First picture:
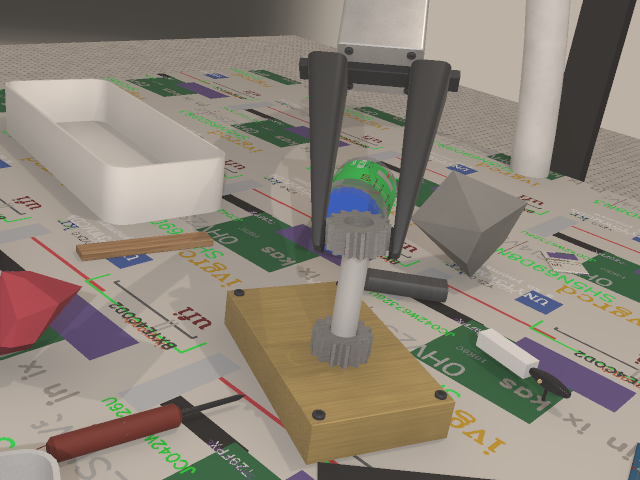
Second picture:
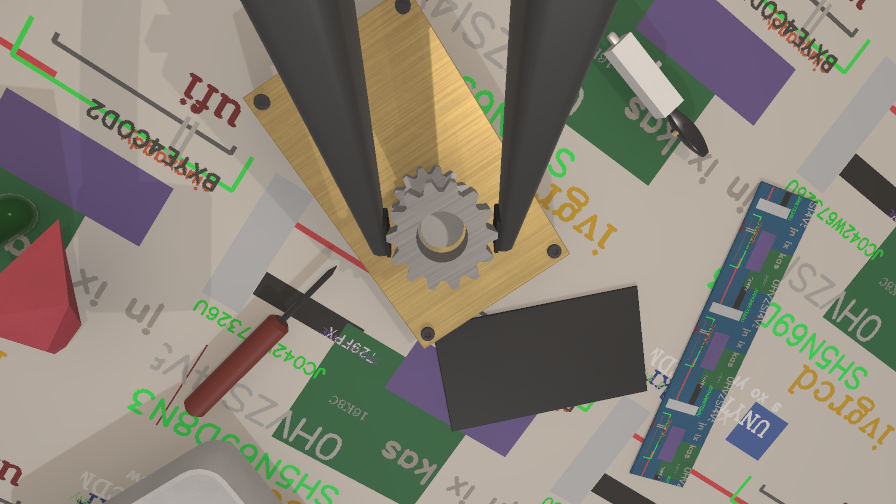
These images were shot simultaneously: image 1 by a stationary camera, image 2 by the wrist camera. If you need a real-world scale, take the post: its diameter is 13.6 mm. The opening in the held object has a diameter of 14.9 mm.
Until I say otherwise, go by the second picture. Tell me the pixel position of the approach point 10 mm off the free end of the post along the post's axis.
(445, 232)

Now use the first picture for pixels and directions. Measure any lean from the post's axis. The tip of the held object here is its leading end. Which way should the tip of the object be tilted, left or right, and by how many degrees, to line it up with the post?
Left, 4 degrees

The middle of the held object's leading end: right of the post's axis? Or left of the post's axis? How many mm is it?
0.3 mm left

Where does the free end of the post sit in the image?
(357, 249)

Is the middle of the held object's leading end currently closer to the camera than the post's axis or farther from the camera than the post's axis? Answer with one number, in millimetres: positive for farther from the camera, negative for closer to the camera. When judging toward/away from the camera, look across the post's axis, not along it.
-0.5

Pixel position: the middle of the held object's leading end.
(356, 246)

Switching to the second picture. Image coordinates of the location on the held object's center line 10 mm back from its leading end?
(442, 235)

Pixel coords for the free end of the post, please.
(442, 226)

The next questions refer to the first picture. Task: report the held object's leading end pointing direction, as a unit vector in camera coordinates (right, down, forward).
[-0.06, 0.92, 0.40]

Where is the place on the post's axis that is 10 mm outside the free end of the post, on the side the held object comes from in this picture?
(360, 230)

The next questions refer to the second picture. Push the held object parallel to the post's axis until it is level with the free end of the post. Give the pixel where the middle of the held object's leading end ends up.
(441, 228)

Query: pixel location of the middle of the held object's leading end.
(441, 229)

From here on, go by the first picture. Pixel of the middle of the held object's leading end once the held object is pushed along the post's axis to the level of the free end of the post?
(356, 249)

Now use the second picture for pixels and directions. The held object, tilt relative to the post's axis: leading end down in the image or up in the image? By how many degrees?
0°

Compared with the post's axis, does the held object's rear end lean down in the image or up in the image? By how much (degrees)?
0°

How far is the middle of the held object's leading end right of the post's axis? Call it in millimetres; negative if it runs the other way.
-0.3

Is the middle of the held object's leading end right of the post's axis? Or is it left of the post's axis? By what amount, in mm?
0.3 mm left
